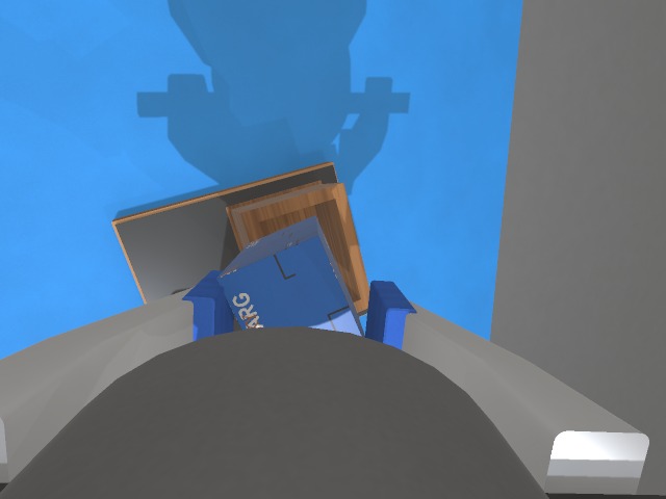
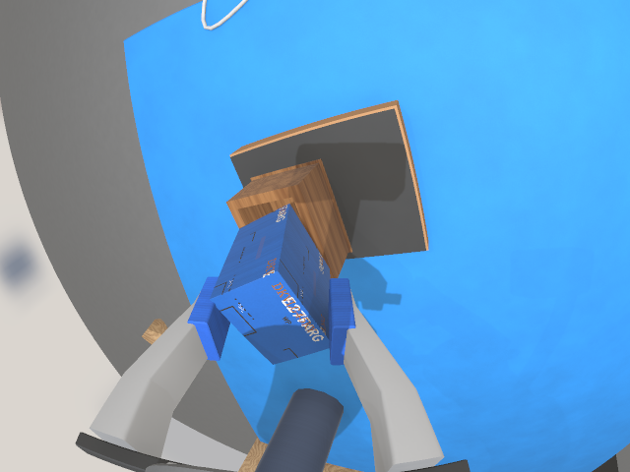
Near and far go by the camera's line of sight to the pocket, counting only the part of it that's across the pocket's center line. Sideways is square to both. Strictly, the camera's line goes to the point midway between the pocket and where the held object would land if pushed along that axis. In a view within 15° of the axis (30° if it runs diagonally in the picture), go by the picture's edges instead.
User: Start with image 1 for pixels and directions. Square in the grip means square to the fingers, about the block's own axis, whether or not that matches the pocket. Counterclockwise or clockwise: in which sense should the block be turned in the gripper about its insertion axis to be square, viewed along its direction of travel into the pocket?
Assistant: Clockwise

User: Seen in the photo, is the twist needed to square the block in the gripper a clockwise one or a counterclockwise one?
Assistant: It's a clockwise twist.

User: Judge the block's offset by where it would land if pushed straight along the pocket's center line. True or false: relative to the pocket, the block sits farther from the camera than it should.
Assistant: False

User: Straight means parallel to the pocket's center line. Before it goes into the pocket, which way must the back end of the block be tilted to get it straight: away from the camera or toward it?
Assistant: The back end must be tilted 15° away from the camera.

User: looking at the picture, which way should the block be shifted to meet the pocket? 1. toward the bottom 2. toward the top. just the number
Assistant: 2

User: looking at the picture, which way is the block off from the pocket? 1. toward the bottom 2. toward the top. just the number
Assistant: 1

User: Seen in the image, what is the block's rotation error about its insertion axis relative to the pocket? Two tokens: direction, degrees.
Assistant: anticlockwise 8

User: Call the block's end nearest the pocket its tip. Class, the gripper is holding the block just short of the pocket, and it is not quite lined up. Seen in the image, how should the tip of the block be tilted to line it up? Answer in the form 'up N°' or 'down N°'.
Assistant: down 12°

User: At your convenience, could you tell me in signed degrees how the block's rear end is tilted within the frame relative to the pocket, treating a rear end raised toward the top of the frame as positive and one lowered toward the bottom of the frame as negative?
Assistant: -12°
